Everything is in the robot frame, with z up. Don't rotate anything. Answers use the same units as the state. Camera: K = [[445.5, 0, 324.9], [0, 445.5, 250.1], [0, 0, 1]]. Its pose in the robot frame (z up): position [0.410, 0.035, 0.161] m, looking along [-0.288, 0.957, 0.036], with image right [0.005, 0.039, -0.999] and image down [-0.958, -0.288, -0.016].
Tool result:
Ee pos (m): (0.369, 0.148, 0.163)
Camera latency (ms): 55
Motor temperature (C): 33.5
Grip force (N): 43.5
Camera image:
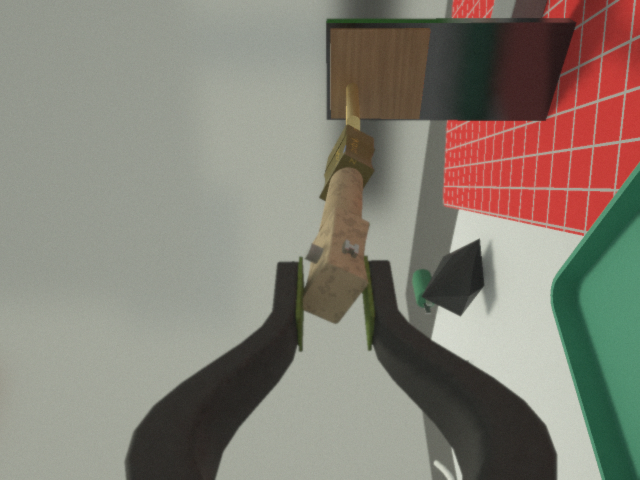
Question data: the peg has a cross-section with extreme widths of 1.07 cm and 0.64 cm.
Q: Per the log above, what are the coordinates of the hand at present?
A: (0.369, 0.148, 0.163)
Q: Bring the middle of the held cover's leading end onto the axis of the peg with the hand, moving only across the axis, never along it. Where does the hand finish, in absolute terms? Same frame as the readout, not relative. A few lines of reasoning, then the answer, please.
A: Now at (0.369, 0.148, 0.163)
Move by (-0.002, 0.001, -0.001)
x: 0.369 - 0.002 = 0.367
y: 0.148 + 0.001 = 0.149
z: 0.163 - 0.001 = 0.162
Answer: (0.367, 0.149, 0.162)
